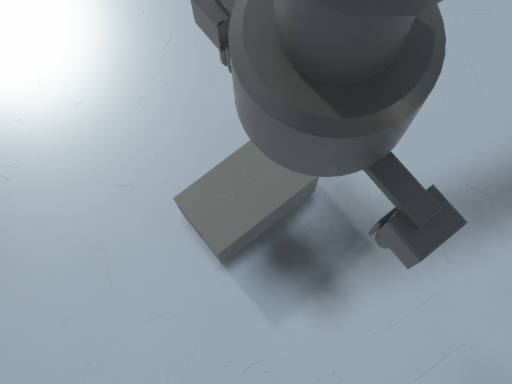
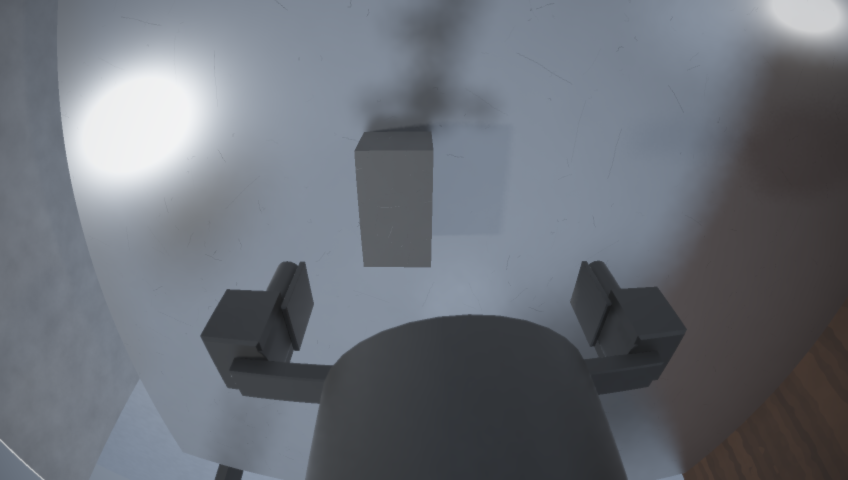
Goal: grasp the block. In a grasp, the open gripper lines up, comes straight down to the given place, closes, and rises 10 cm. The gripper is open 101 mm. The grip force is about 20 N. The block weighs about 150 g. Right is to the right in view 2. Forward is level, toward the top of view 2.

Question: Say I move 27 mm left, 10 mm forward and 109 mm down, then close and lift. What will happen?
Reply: It's held firmly, and lifts cleanly.

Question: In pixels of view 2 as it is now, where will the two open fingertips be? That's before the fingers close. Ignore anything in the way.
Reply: (309, 161) and (473, 159)

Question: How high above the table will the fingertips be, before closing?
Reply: 36 mm

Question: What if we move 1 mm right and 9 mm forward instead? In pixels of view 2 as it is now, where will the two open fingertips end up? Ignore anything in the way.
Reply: (307, 264) and (581, 263)

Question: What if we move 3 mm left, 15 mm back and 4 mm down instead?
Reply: (312, 306) and (558, 305)
